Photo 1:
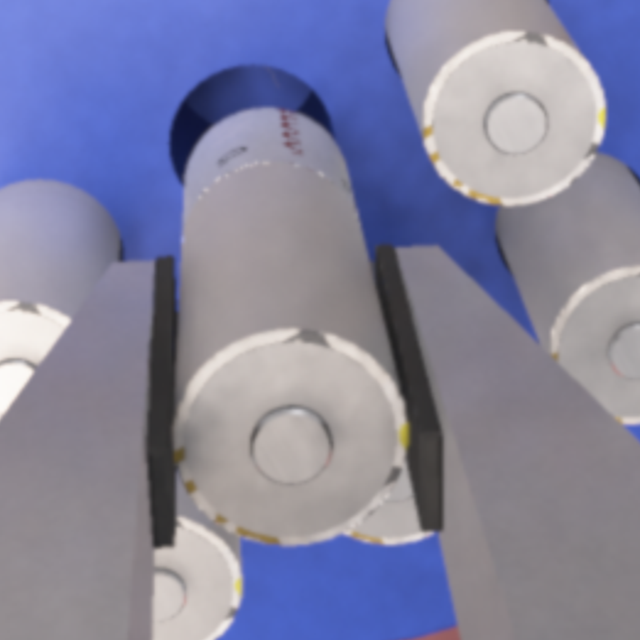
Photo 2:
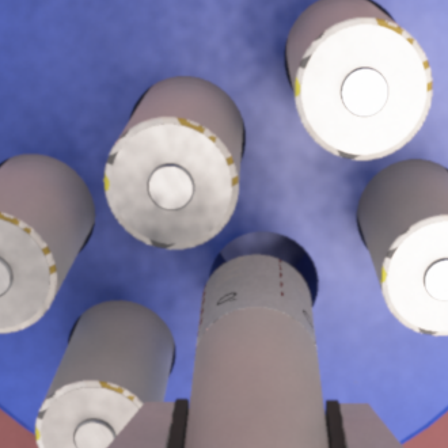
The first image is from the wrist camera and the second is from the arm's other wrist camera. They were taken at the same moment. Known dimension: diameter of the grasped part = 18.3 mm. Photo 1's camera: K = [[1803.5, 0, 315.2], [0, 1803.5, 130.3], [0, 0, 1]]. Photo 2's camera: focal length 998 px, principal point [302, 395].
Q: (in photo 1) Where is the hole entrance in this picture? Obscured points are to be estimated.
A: [251, 143]
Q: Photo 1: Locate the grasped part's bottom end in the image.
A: [266, 186]
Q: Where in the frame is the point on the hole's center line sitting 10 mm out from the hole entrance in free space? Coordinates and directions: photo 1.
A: [254, 173]
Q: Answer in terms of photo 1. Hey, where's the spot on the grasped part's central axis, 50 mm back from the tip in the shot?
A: [283, 364]
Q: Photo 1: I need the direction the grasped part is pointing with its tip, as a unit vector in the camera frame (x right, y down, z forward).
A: [-0.05, -0.27, 0.96]
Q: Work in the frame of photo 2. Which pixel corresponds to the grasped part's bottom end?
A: [256, 305]
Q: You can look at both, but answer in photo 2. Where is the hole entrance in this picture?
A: [263, 284]
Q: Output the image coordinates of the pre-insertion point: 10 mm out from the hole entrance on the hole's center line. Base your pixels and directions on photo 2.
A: [264, 304]
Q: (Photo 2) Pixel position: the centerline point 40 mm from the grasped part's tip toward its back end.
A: [256, 430]
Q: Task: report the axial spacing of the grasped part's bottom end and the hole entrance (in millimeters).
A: 12.2 mm
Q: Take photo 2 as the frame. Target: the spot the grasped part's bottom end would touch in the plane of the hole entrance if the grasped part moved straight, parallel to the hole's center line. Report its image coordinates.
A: [256, 281]
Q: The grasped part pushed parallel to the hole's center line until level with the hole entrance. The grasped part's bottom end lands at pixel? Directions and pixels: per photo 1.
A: [263, 148]
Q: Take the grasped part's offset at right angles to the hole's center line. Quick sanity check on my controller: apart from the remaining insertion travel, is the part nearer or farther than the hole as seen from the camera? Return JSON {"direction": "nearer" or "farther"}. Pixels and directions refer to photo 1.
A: {"direction": "farther"}
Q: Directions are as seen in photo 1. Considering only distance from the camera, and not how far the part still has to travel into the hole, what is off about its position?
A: It is too far from the camera
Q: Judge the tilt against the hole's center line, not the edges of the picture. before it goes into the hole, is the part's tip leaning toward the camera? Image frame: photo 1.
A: no
